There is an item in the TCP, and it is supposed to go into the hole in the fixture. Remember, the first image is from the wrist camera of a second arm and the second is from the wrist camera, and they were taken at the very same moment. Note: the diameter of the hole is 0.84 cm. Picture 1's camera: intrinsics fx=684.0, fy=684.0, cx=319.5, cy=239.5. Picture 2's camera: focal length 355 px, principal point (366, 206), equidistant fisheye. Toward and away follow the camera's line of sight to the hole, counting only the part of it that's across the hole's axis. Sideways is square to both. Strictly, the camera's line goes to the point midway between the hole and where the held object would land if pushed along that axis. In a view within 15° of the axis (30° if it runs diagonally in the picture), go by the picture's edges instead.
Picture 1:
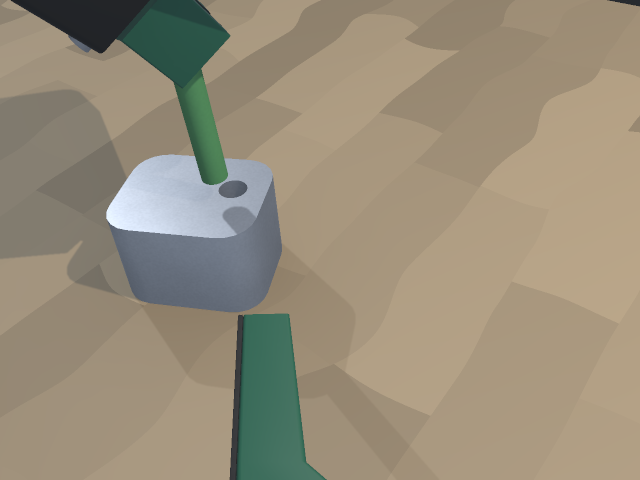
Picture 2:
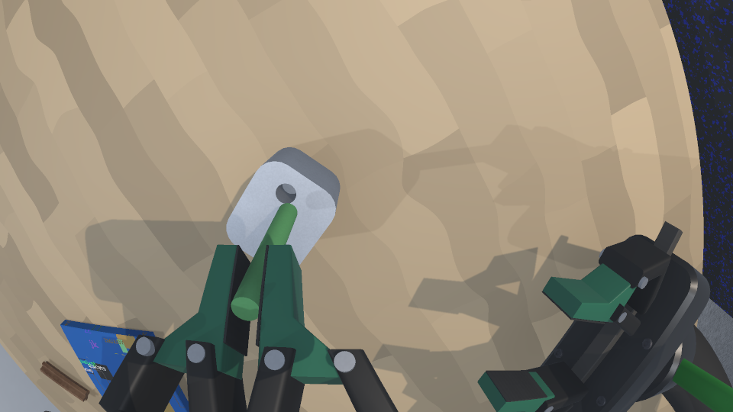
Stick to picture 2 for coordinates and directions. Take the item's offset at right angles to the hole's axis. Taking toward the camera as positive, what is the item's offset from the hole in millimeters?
-3 mm
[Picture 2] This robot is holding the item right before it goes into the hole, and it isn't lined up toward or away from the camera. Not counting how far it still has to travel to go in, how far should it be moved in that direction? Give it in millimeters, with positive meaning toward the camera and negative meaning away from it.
+3 mm
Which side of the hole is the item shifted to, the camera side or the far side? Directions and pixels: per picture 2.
The far side, 3 mm.
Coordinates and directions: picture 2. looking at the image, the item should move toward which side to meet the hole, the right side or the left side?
the left side
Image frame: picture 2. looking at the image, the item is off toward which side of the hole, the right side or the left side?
the right side
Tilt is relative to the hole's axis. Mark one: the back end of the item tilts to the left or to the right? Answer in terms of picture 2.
right
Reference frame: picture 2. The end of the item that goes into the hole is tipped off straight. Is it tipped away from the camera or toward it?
toward
